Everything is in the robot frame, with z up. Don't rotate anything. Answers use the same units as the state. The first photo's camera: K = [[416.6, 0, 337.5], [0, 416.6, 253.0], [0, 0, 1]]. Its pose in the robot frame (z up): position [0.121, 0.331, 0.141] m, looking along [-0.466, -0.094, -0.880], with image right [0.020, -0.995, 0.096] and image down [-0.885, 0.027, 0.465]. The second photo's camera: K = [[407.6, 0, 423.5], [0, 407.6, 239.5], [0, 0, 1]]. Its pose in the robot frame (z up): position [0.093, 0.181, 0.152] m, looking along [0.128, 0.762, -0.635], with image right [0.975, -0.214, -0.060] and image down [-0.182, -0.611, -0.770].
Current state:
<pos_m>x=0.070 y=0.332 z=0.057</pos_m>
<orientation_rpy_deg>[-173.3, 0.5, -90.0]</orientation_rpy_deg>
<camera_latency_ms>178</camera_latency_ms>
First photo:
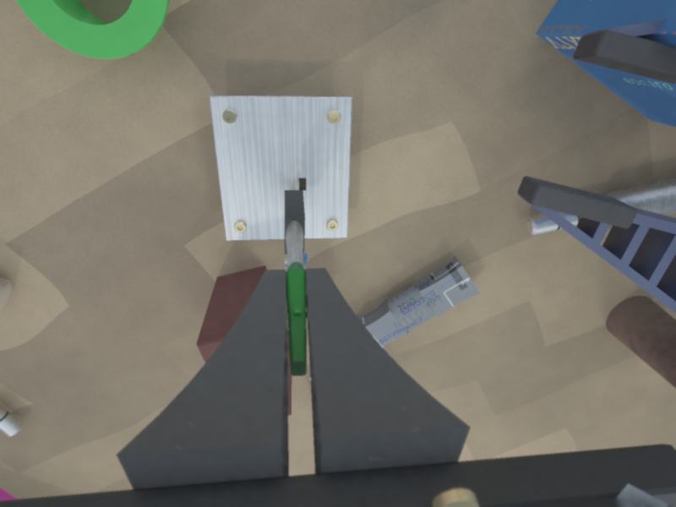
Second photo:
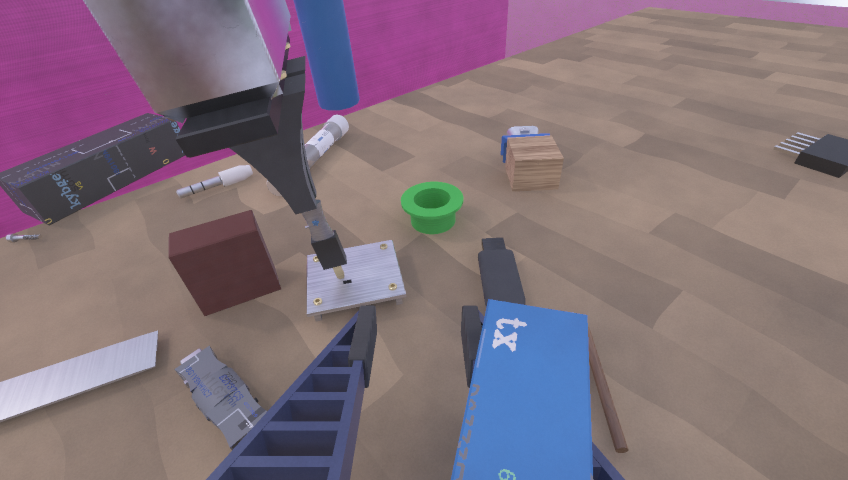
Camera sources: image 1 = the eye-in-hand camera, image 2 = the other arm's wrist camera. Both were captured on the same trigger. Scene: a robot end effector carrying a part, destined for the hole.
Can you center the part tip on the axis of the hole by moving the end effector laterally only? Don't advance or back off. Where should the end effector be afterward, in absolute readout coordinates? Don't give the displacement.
x=0.072 y=0.329 z=0.057

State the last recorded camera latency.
178 ms
